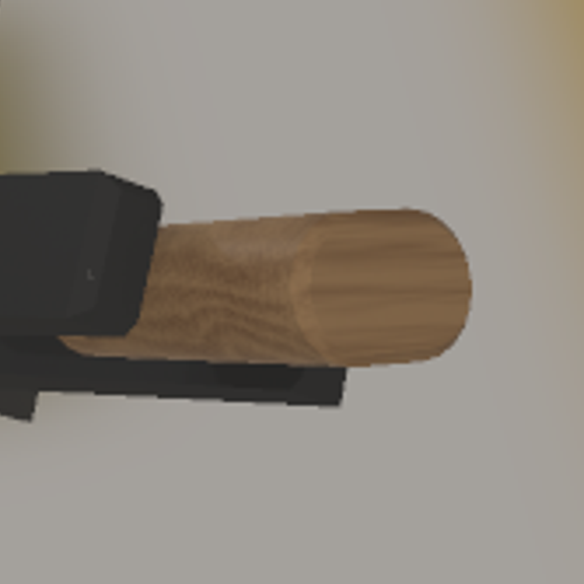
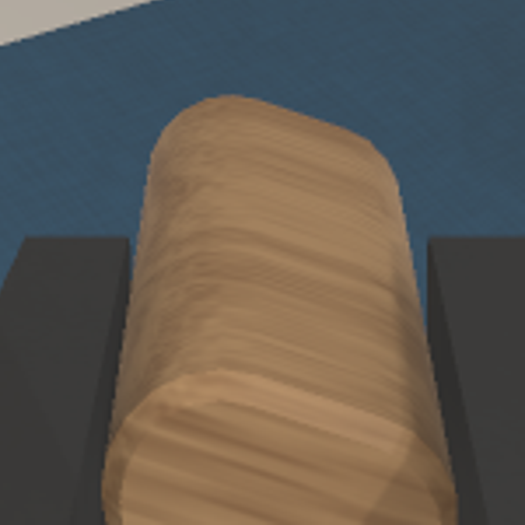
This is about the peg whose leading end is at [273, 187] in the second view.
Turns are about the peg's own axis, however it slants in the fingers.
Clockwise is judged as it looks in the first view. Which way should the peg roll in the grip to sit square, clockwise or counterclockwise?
Clockwise
